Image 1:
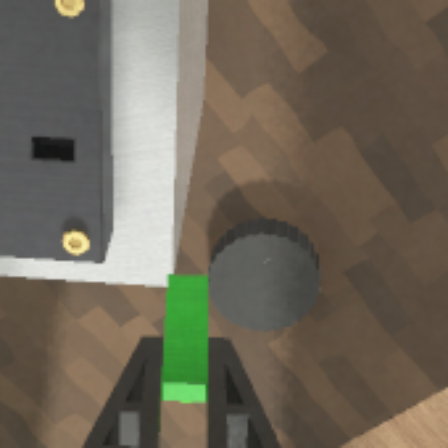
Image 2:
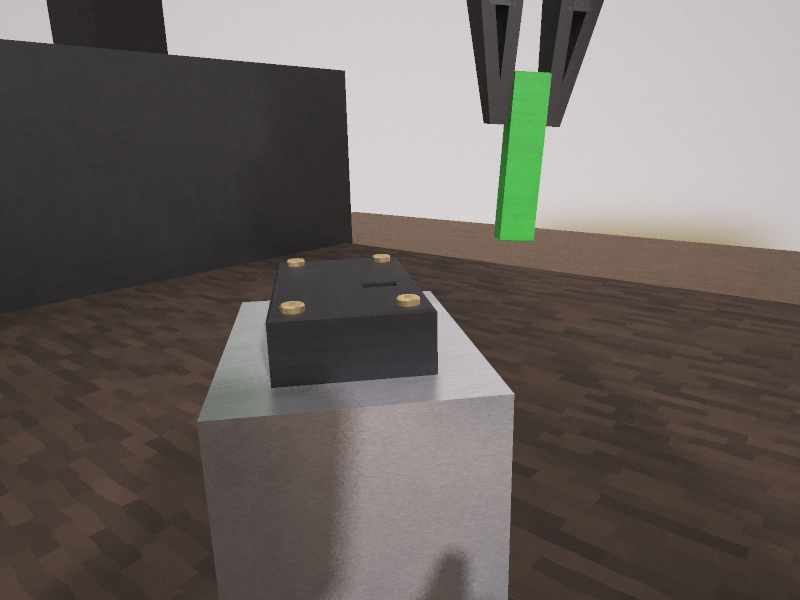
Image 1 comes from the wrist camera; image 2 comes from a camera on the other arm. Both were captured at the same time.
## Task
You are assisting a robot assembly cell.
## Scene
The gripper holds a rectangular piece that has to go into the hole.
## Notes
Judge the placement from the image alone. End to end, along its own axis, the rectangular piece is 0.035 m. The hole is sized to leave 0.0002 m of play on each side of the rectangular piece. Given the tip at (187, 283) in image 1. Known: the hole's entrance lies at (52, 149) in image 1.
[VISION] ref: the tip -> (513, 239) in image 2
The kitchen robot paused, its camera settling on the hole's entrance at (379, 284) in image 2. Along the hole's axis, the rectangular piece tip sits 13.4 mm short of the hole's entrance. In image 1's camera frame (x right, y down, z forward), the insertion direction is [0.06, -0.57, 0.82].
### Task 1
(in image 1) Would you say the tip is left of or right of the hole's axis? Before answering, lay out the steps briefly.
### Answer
Tip at (187, 283), hole at (52, 149)
Gap along the axis ≈ 13.4 mm
Pushed straight in, it lands at (192, 250)
Its miss has a component of 161.3 px right
Scale that way ≈ 5.04 px/mm
Offset = 161.3 / 5.04 = 32.0 mm
Answer: Right

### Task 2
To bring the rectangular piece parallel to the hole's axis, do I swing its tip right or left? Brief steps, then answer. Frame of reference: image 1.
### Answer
Tip at (187, 283)
30 mm back along its center line: (185, 375)
If it were straight, that would be at (174, 370)
The difference has a component of 11.6 px right
At about 5.78 px/mm, that's 11.6 / 5.78 = 2.0 mm
Its back end leans asin(2.0 / 30) = 4° that way, so its tip points left
Answer: Right

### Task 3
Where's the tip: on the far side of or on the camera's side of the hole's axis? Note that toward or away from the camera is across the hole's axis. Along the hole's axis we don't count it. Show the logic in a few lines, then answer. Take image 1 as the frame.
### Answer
Image 1: tip at (187, 283), hole at (52, 149)
Image 2: tip at (513, 239), hole at (379, 284)
Let g be the gap along the axis, d the offset away from image 1's camera, and s the offset to the right in image 1
s ≈ 32.0 mm
In image 1 it looks 12.4 mm out along the axis: 0.43 g + 0.89 d - 0.15 s = 12.4
In image 2 it looks 8.9 mm out along the axis: 0.97 g - 0.24 d - 0.03 s = 8.9
Solving: g = 13.4 mm, d = 12.9 mm
Answer: Far side

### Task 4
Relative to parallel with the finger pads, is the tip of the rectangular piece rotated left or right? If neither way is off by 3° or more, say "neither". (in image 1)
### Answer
neither
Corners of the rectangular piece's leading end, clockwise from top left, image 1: (167, 273), (207, 274), (206, 293), (167, 292)
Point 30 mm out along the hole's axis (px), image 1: (22, 219)
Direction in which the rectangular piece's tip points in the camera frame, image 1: [0.00, -0.59, 0.81]
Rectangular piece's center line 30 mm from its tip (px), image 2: (527, 97)
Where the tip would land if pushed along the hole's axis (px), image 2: (511, 297)

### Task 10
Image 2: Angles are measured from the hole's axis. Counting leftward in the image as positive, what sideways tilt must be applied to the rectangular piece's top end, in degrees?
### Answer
4°

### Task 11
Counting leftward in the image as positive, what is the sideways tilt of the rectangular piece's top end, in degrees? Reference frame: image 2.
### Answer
-4°
